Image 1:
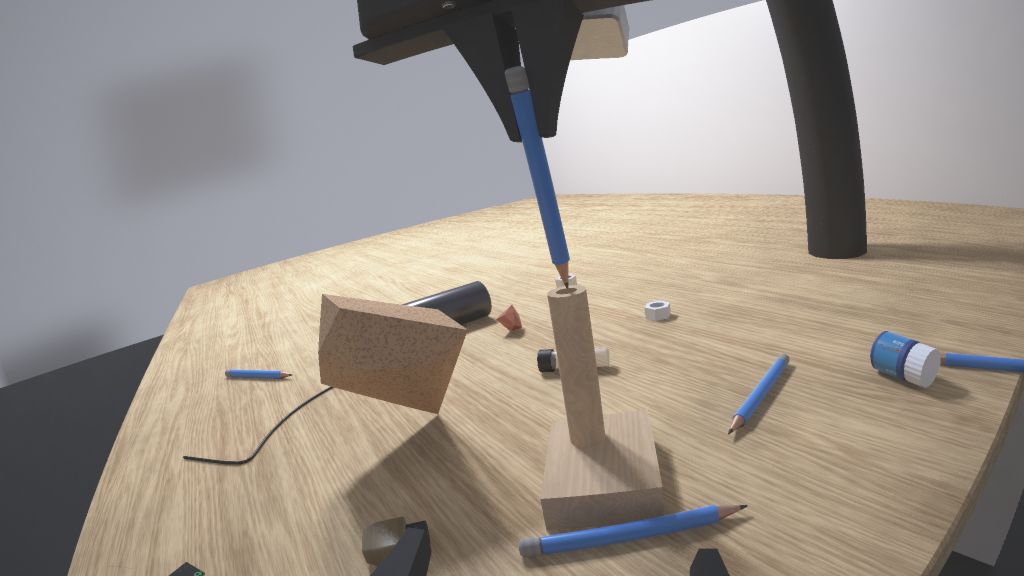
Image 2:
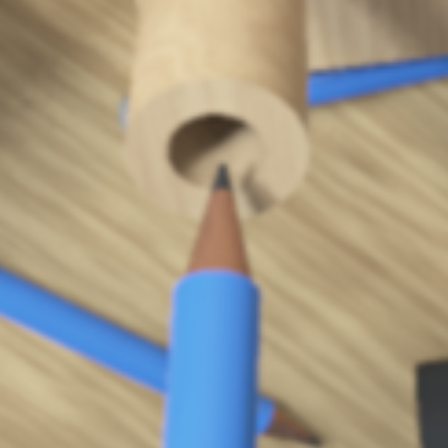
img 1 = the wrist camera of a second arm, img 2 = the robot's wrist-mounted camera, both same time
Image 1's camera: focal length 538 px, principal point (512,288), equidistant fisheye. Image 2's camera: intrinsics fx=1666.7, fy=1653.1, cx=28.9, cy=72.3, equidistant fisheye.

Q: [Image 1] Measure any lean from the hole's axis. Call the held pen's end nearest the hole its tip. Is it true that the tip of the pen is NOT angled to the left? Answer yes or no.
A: yes

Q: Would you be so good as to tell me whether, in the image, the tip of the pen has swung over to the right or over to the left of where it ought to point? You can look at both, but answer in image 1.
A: It has swung 4° over to the right.

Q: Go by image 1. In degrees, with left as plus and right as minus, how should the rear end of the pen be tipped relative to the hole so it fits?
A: -4°

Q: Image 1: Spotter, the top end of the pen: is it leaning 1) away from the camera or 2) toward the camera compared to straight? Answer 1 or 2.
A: 2
